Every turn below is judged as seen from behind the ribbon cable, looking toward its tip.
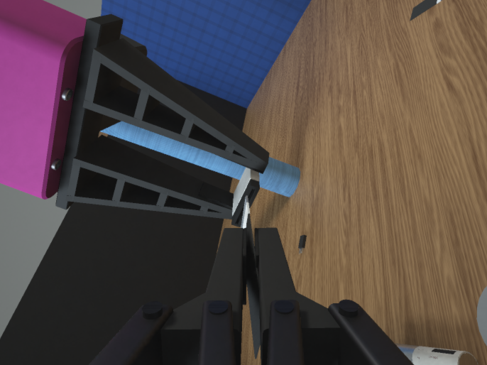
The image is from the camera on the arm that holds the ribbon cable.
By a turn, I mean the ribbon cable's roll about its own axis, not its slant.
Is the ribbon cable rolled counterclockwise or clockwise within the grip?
Clockwise

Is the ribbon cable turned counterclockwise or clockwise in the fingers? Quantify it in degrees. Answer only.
7° clockwise
